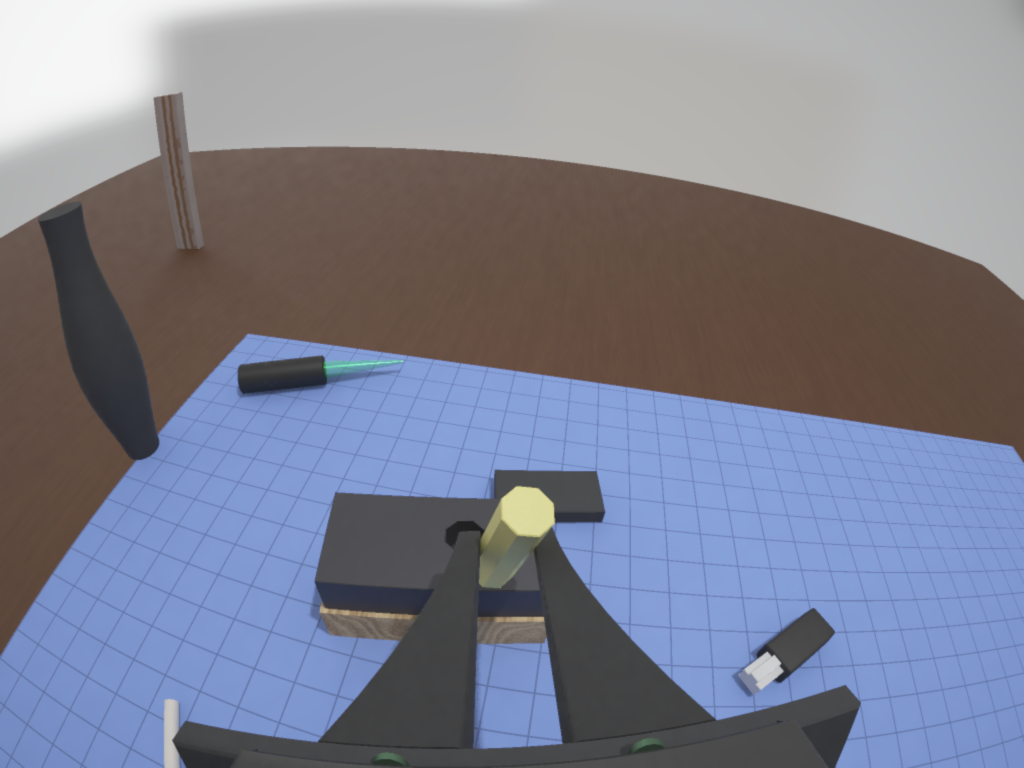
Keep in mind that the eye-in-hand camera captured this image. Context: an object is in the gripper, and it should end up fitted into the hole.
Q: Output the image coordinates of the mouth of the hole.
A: [465, 535]
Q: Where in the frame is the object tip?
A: [491, 568]
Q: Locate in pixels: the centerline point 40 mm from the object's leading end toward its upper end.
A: [521, 522]
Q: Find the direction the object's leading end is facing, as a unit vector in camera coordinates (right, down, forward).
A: [-0.22, 0.61, 0.76]
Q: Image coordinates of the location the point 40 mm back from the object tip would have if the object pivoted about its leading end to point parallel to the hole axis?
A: [497, 488]
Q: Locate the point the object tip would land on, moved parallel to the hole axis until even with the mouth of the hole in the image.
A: [489, 589]
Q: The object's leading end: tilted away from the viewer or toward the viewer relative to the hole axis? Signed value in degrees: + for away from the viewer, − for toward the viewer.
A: 15
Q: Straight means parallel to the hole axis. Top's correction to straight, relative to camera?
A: 15° away from the camera.
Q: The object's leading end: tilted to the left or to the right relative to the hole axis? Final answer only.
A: Left
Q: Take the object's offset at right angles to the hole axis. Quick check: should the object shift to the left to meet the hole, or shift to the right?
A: It should shift to the left.
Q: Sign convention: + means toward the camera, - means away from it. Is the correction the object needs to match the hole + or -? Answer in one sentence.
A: The correction is -.
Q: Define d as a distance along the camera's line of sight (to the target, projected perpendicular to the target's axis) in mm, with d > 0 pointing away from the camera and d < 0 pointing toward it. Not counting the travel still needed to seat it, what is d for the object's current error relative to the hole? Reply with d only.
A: -23.2
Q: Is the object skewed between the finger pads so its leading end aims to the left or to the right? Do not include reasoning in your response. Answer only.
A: Left
